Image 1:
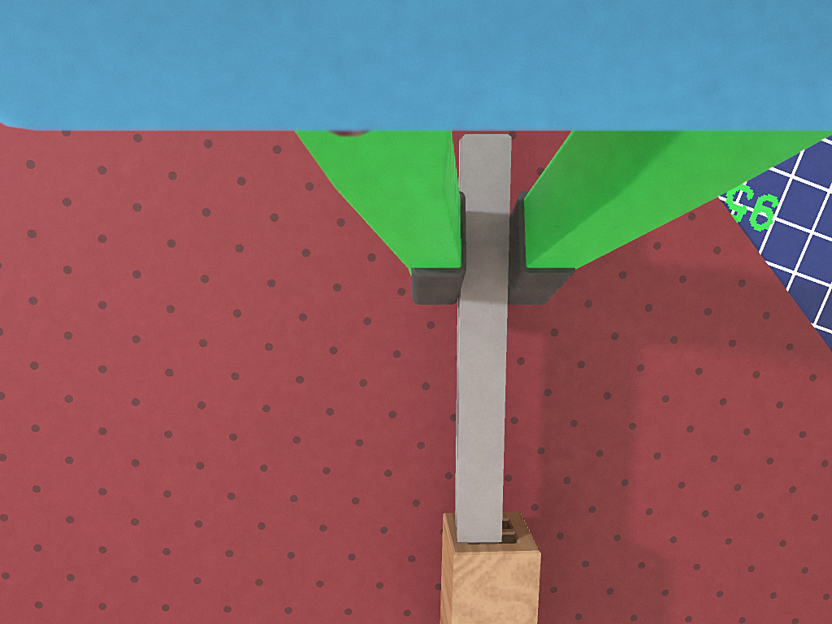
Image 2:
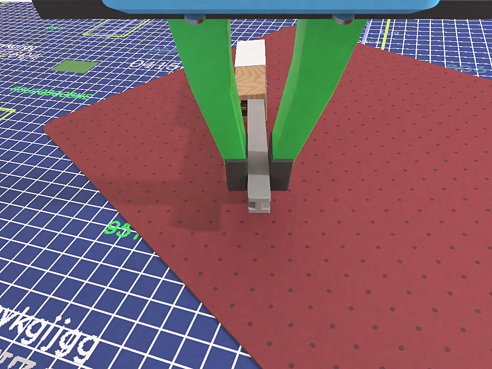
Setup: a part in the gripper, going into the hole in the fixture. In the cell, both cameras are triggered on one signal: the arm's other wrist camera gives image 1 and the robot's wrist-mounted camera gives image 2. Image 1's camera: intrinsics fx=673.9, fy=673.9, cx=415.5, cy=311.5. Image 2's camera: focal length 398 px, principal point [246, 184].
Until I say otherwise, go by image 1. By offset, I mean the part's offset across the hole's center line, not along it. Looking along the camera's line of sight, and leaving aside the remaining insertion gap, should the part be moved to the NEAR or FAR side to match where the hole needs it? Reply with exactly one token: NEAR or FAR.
FAR

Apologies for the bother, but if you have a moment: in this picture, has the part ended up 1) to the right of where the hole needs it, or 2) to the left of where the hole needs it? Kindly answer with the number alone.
2

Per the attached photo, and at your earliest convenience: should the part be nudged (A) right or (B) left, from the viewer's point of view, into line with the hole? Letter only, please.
A

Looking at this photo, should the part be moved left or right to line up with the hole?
It should be moved right.

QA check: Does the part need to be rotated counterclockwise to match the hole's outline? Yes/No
Yes

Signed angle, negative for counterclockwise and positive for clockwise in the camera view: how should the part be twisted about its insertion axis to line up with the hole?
-4.5°

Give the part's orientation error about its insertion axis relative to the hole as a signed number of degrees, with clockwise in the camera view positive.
4.5°
